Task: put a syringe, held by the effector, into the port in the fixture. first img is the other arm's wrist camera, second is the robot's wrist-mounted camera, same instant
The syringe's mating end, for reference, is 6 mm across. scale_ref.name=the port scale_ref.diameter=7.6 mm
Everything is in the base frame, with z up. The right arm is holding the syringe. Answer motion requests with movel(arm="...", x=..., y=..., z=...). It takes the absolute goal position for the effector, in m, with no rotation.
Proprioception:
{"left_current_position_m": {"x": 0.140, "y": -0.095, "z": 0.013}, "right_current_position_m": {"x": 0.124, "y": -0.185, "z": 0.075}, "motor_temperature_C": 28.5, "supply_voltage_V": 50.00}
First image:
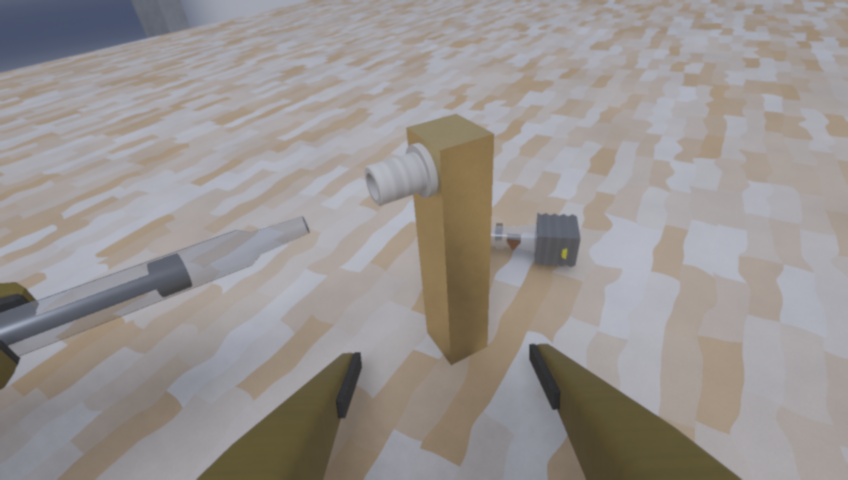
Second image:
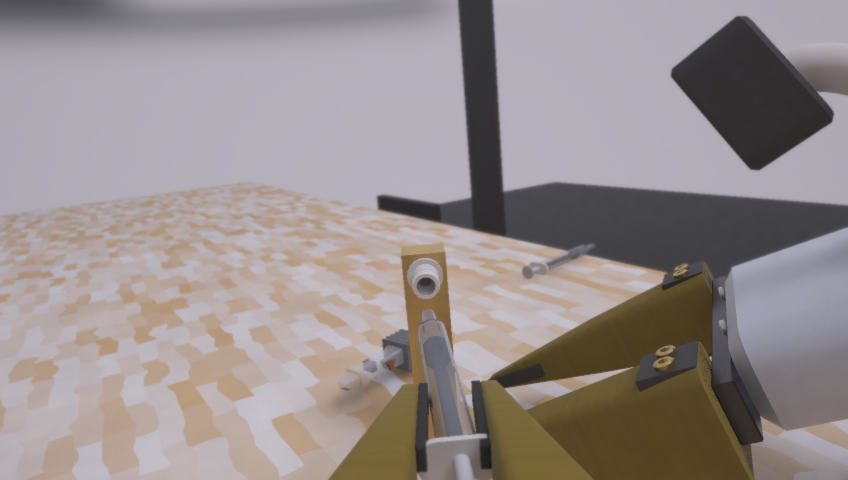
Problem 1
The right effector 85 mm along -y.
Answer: movel(arm="right", x=0.124, y=-0.270, z=0.075)
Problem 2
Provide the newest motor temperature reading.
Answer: 28.5 C
